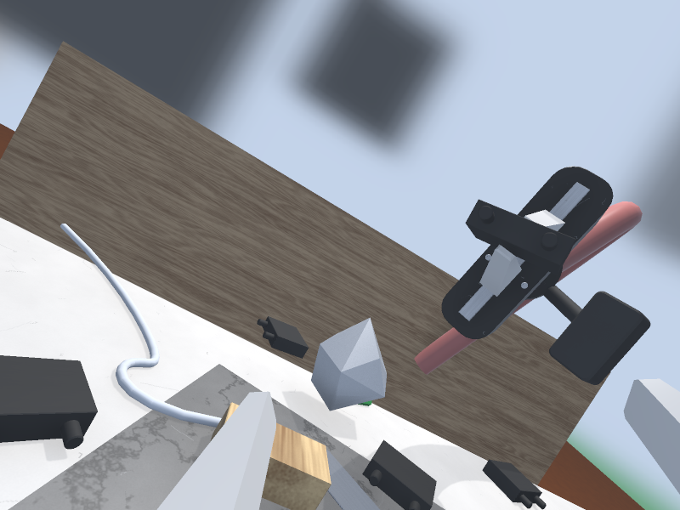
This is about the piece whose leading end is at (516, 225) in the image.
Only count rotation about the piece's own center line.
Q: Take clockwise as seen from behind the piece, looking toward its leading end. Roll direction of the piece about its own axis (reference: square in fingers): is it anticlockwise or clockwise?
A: Clockwise
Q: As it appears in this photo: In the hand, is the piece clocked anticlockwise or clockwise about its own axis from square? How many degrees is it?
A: Anticlockwise, 12.4°
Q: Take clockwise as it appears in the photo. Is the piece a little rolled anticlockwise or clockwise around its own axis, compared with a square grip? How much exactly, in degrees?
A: Anticlockwise, 12.4°
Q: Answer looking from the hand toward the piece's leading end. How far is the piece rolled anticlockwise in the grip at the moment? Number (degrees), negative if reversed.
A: -12.4
